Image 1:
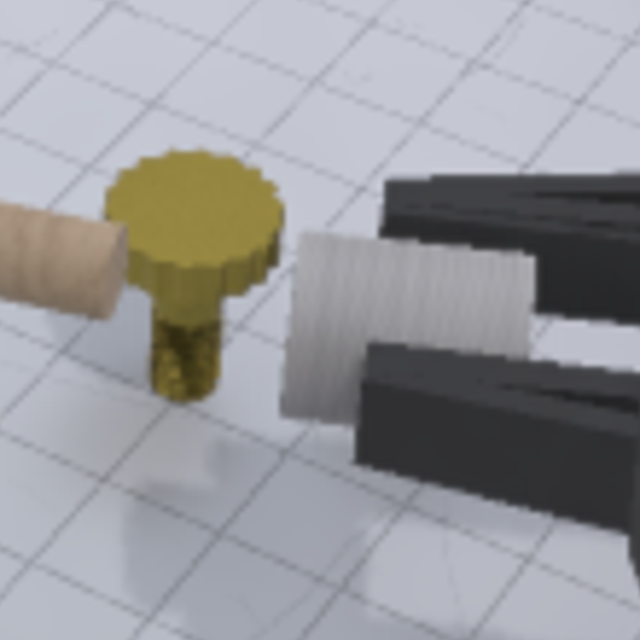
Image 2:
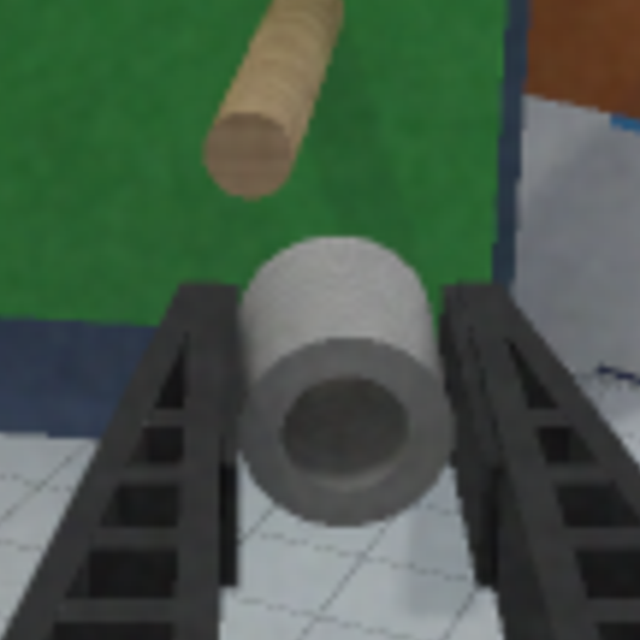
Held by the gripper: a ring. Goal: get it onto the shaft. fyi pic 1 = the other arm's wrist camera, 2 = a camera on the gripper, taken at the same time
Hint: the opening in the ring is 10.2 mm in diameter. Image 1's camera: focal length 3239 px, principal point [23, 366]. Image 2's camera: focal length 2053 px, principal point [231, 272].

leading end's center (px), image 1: [289, 324]
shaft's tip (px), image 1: [116, 274]
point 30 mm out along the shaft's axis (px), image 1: [459, 344]
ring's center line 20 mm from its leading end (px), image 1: [513, 350]
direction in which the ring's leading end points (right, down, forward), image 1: [-0.99, -0.12, 0.10]
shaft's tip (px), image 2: [248, 155]
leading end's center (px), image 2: [334, 323]
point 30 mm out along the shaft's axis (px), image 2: [198, 279]
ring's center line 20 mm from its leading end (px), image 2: [346, 429]
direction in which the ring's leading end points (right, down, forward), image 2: [0.00, -0.40, 0.92]
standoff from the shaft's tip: 13.8 mm
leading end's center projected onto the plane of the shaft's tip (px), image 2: [348, 265]
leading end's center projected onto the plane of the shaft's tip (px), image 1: [141, 293]

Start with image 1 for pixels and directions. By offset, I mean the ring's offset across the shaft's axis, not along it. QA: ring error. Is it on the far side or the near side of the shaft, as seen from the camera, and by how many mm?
Far side, 14.2 mm

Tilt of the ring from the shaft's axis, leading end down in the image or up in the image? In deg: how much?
down, 5 degrees

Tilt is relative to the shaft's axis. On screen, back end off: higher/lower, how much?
Higher, 5°

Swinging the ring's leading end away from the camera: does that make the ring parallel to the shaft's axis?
yes

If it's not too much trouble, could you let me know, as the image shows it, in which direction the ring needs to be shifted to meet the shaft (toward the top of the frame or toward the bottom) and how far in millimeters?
Toward the top of the frame, 1.2 mm
